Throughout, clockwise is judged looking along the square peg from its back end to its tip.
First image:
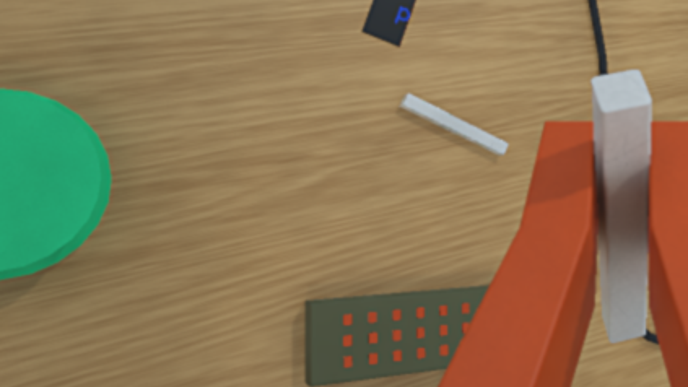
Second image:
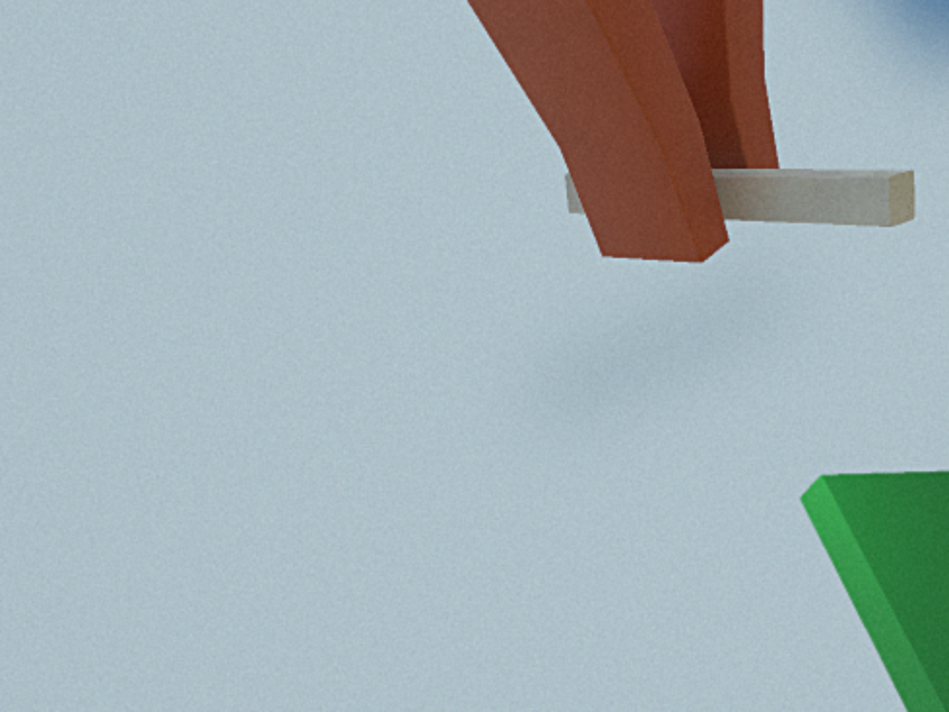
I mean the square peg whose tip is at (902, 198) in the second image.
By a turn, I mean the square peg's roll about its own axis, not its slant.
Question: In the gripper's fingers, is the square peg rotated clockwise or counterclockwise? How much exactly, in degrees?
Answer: 16° counterclockwise
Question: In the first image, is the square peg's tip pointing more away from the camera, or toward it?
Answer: Away
